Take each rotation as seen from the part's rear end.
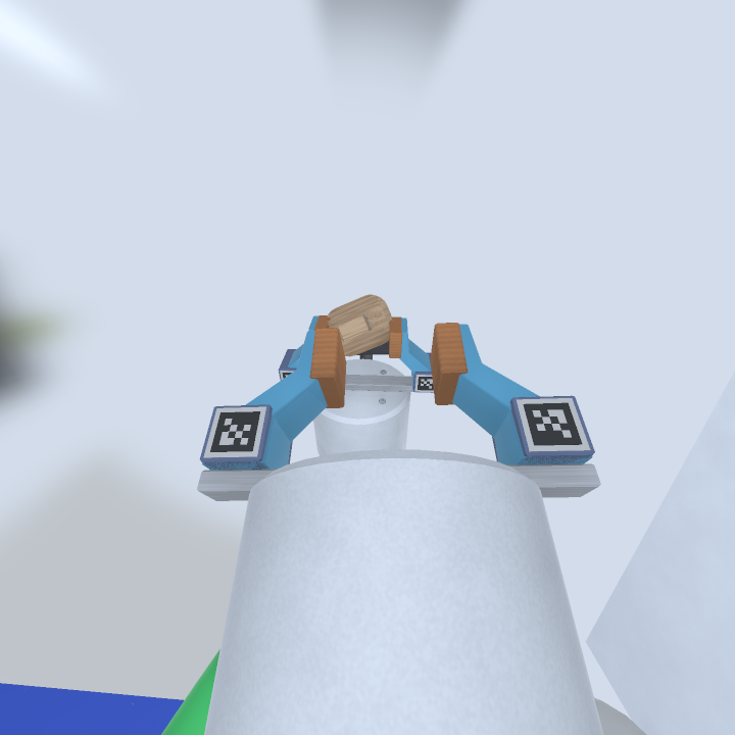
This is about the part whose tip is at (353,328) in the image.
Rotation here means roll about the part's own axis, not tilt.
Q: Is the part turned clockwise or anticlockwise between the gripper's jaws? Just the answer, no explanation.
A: Clockwise
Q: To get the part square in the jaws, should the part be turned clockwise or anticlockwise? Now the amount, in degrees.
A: Anticlockwise, 24 degrees
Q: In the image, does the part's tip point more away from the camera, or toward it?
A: Toward
